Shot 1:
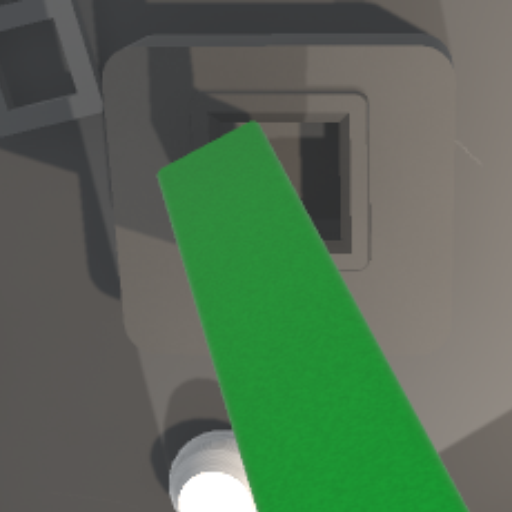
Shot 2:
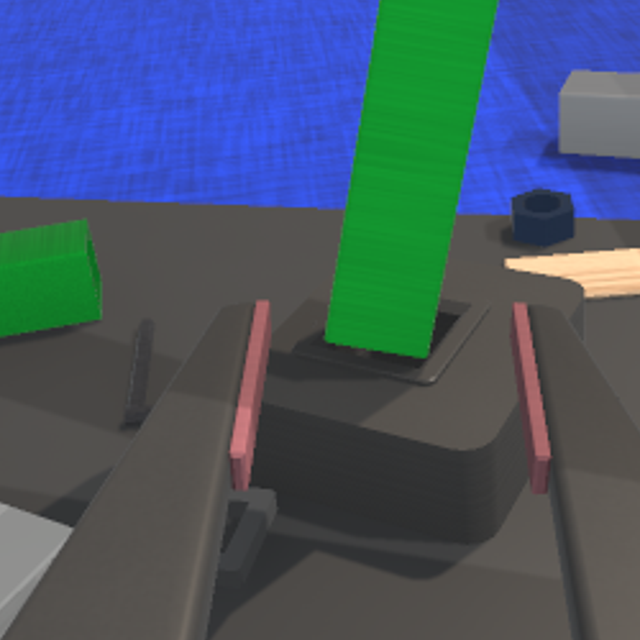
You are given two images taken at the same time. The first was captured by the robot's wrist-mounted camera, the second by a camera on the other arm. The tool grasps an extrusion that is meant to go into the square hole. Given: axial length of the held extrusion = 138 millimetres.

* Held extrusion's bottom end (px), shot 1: [231, 194]
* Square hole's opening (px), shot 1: [281, 184]
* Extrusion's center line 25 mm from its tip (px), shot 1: [253, 247]
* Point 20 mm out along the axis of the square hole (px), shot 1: [269, 208]
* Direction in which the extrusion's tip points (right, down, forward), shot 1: [-0.23, -0.54, 0.81]
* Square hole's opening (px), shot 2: [392, 324]
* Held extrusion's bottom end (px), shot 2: [377, 329]
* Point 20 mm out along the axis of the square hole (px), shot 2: [385, 238]
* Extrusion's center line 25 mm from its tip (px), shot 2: [398, 209]
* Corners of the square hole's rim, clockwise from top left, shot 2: [370, 290], [460, 307], [417, 361], [323, 341]
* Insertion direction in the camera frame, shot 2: [0.09, 0.86, 0.51]
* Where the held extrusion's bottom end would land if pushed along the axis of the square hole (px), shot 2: [378, 346]
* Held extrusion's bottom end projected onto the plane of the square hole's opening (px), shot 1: [234, 190]
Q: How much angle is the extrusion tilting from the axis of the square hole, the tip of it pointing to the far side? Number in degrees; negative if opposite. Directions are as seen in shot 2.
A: -9
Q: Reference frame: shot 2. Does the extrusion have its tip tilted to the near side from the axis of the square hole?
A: Yes
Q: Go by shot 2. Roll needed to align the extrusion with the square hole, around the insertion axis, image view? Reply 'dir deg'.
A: cw 24
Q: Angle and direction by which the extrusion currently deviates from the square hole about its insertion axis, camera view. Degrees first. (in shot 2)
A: 24° counterclockwise
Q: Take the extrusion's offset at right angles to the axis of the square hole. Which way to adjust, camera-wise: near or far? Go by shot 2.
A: Far.
